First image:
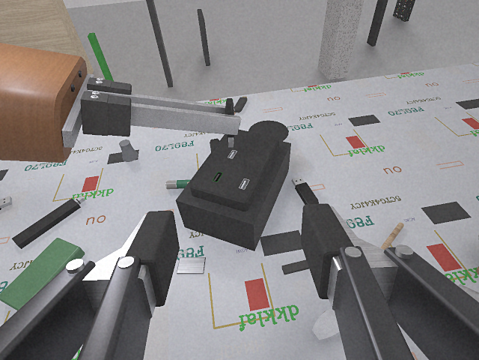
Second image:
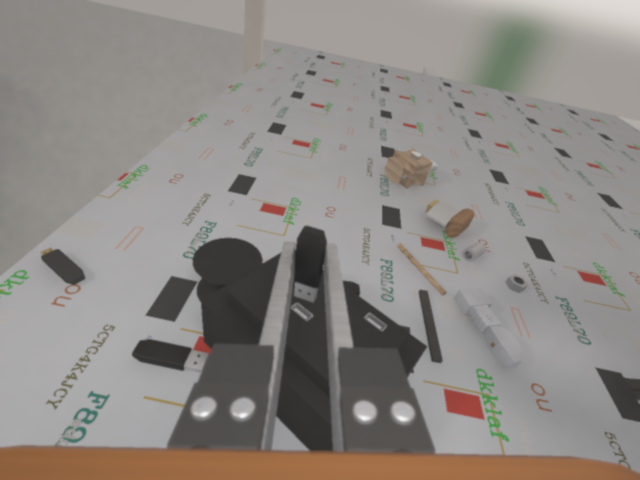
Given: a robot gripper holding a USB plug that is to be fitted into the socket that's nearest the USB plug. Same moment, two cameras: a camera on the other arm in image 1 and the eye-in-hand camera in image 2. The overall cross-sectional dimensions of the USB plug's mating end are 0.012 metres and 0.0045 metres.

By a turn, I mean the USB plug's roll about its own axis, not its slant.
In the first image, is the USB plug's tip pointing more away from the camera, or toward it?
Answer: away
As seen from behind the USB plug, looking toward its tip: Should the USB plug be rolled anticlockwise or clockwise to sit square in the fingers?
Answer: anticlockwise
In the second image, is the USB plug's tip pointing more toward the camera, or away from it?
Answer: away
